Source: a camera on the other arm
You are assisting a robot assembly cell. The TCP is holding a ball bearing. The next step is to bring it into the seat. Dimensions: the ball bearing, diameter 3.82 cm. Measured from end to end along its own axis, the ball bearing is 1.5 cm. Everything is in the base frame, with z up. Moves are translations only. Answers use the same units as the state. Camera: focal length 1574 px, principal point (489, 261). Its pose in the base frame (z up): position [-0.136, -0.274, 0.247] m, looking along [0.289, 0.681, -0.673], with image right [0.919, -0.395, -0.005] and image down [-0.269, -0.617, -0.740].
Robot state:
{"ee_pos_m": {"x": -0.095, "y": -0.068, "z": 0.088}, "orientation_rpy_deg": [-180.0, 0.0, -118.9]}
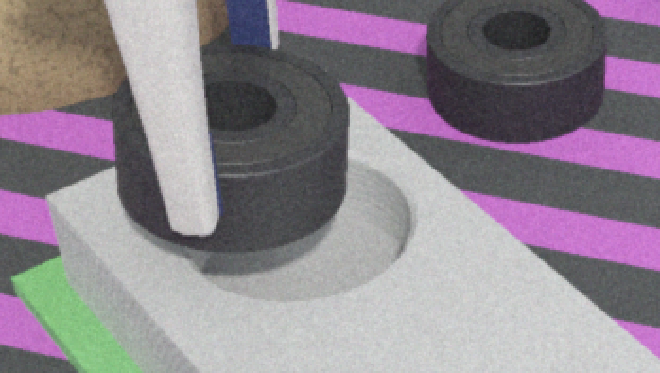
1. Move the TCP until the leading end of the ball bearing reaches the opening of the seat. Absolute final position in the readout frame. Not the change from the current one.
{"x": -0.085, "y": -0.071, "z": 0.079}
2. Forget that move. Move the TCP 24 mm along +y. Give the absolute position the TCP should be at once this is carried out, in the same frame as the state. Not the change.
{"x": -0.095, "y": -0.044, "z": 0.088}
